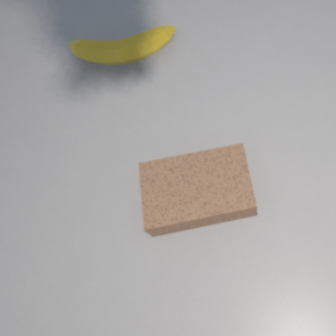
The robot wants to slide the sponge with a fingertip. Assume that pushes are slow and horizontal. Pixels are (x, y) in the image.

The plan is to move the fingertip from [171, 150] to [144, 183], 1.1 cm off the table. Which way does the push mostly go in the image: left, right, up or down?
down

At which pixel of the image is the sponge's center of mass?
[198, 189]

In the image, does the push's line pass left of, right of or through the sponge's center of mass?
Left of it

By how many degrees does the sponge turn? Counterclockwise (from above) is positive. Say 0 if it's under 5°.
23
